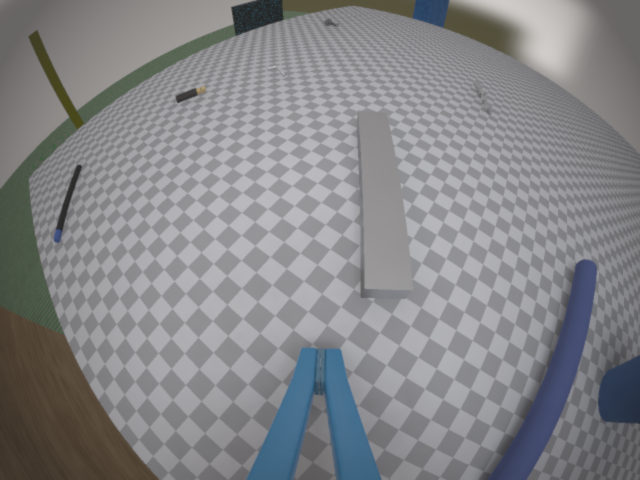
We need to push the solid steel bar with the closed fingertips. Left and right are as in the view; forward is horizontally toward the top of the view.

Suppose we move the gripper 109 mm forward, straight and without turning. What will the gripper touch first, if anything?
Nothing

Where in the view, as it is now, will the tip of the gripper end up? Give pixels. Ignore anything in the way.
(320, 190)
